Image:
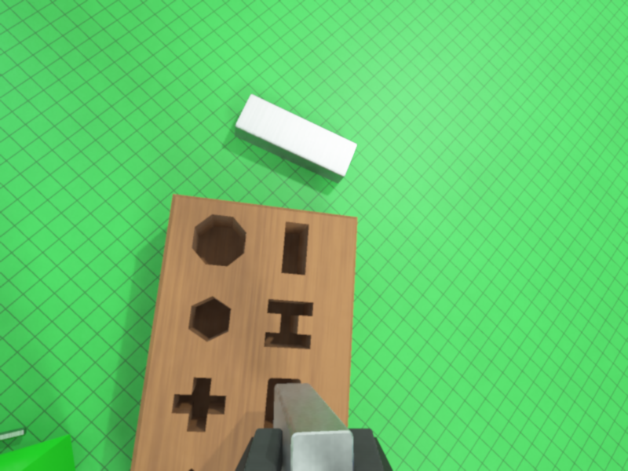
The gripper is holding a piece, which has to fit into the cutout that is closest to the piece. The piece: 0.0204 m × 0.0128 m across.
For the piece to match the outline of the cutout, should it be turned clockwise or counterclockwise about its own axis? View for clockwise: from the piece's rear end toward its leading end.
Clockwise
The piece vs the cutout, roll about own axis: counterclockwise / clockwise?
Counterclockwise
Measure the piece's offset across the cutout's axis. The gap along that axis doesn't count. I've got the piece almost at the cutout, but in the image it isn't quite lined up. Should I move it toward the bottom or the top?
bottom
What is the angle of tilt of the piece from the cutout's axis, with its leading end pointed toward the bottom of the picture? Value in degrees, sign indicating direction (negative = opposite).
+0.4
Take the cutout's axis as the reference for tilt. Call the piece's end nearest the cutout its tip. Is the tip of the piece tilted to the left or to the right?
The tip is tilted to the right.
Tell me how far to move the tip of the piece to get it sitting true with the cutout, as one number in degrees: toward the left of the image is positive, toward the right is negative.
3.3°
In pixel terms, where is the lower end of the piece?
[292, 414]
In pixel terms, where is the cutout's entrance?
[282, 406]
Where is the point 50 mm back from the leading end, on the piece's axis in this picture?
[314, 468]
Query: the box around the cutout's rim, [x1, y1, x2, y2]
[262, 377, 301, 436]
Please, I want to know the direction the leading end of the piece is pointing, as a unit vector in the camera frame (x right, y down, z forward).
[-0.15, 0.20, 0.97]
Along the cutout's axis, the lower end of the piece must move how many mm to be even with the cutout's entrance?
Can't tell exactly when looking along the axis: roughly 4 to 22 mm. A side view would help.
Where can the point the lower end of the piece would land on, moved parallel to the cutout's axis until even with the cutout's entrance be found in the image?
[285, 403]
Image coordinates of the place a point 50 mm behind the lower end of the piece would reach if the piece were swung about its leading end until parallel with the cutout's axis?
[327, 469]
